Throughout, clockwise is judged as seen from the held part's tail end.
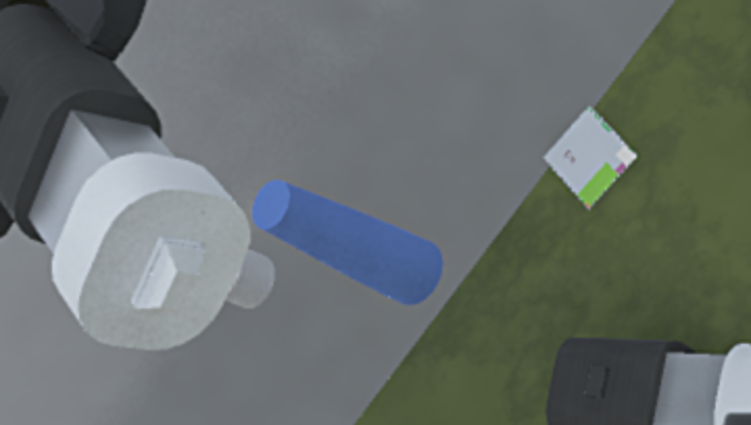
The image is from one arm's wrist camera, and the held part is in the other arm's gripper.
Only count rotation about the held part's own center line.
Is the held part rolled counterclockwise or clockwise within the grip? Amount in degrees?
clockwise, 11.8°
